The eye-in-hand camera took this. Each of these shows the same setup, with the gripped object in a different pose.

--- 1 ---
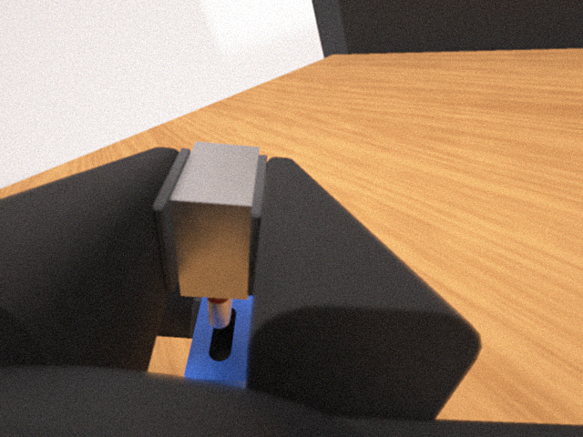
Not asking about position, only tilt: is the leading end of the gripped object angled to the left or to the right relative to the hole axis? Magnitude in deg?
0 degrees

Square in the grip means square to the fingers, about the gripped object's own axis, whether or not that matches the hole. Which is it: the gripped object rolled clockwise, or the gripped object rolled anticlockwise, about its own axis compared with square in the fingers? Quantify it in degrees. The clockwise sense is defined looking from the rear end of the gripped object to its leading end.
0 degrees

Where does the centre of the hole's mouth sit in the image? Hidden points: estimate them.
(223, 331)

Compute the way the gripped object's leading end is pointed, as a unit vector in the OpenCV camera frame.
[-0.10, 0.79, 0.60]

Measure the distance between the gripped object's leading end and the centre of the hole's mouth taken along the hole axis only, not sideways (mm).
11.2

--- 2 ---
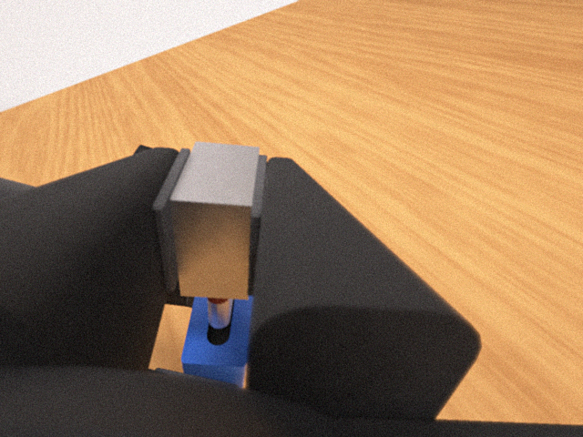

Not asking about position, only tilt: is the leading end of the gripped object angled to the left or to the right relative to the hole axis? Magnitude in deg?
1 degree right

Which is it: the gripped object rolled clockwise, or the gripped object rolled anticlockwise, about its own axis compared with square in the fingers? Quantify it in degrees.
0 degrees

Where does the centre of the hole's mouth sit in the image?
(221, 313)

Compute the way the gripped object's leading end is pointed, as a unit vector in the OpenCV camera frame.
[-0.10, 0.79, 0.60]

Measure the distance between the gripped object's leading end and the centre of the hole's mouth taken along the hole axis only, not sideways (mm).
4.9

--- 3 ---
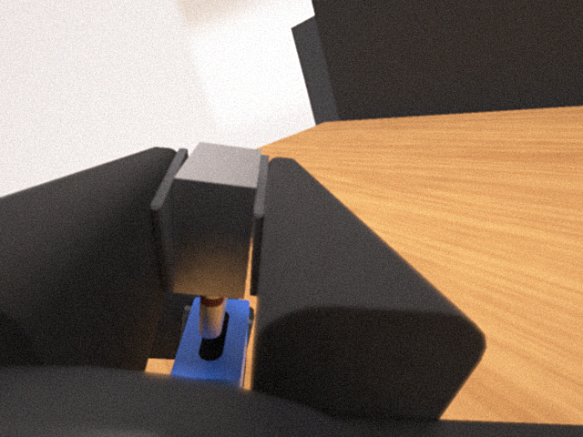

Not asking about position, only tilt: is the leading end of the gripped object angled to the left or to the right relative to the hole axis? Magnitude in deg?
3 degrees left

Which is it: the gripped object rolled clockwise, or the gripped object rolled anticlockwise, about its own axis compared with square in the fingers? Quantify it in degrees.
0 degrees

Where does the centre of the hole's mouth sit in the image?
(214, 333)

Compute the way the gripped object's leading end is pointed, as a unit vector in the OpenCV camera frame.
[-0.14, 0.88, 0.44]

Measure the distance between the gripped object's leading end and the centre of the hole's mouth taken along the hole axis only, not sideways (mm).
7.3

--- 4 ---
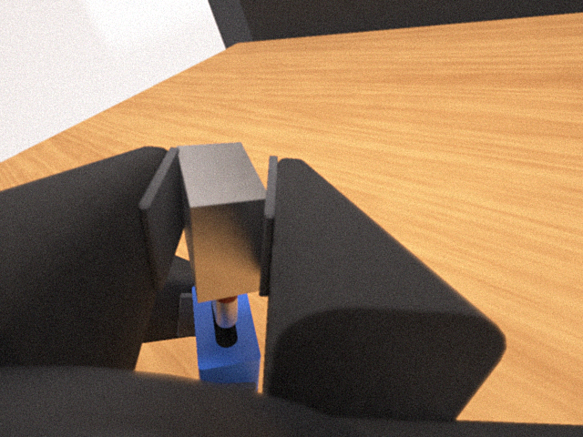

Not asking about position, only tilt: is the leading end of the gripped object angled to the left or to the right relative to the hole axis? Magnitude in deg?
0 degrees

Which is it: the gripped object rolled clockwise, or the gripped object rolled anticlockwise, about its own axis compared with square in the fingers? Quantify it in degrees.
19 degrees anticlockwise

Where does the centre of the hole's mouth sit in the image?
(223, 319)

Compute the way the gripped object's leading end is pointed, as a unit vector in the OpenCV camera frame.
[-0.10, 0.79, 0.60]

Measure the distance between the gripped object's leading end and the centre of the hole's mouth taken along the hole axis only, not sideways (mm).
9.2

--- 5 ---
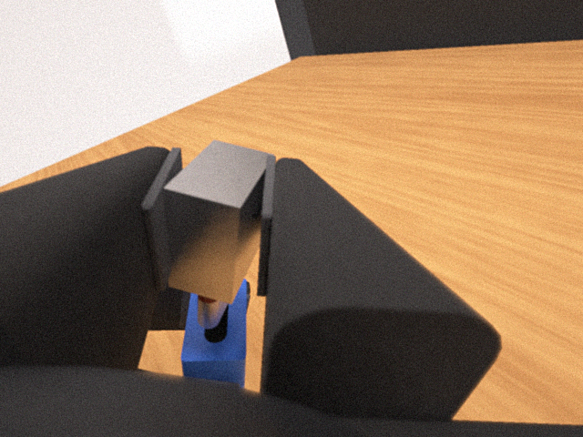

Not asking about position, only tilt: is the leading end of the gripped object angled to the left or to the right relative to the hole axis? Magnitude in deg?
3 degrees left

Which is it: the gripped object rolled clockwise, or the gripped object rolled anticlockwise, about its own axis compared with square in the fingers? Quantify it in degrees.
14 degrees clockwise

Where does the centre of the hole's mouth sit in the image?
(217, 314)

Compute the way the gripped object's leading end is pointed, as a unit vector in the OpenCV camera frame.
[-0.15, 0.80, 0.58]

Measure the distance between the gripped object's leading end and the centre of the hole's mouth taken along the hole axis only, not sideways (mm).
7.1

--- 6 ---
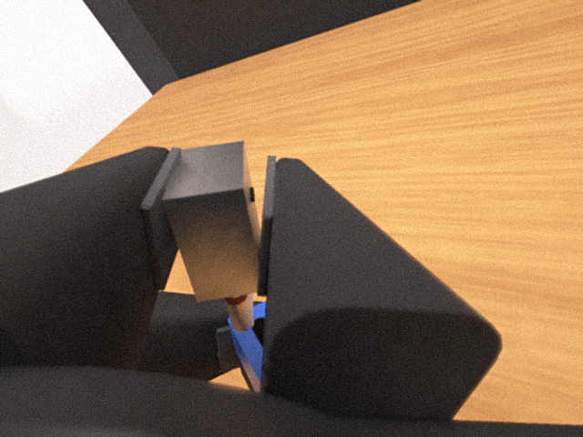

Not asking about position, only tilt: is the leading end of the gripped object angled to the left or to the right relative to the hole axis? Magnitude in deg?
2 degrees right

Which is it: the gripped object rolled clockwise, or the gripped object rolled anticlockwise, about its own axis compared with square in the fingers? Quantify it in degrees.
5 degrees anticlockwise

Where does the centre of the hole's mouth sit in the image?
(269, 339)

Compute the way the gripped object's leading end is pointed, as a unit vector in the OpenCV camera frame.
[0.11, 0.83, 0.54]

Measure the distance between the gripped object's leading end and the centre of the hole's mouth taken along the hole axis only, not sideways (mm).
16.1

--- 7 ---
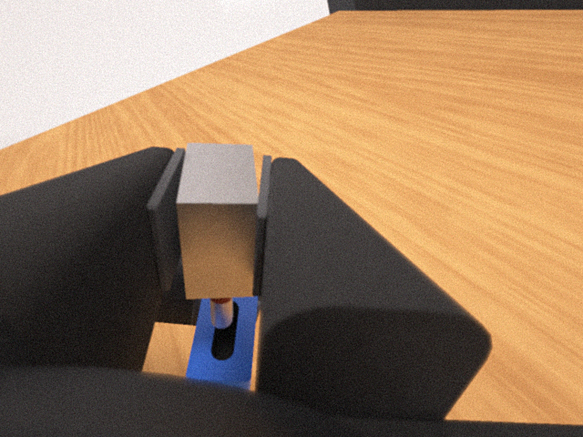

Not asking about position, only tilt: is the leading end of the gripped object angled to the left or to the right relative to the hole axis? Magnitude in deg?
0 degrees

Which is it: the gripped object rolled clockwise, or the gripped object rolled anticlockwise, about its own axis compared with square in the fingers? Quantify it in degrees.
7 degrees anticlockwise

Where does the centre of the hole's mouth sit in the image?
(225, 328)

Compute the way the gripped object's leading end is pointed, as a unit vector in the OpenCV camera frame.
[-0.10, 0.79, 0.60]

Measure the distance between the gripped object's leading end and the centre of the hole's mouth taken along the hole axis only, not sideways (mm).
8.0

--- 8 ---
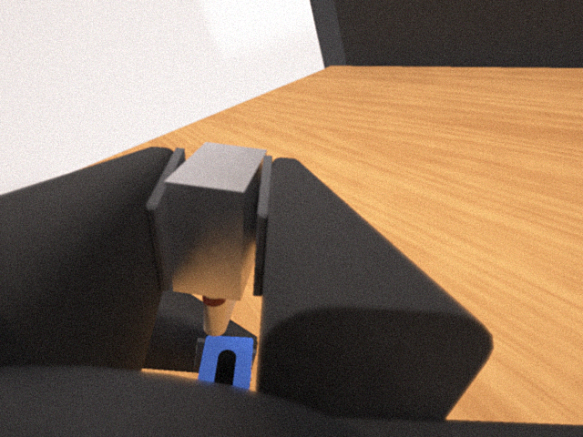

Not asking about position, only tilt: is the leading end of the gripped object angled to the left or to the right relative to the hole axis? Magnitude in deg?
1 degree left

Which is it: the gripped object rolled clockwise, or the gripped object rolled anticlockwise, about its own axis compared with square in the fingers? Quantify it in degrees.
8 degrees clockwise

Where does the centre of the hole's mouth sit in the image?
(224, 375)

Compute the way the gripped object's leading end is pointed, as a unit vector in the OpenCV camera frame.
[-0.09, 0.87, 0.49]

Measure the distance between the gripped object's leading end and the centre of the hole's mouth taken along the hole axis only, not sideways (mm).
30.4
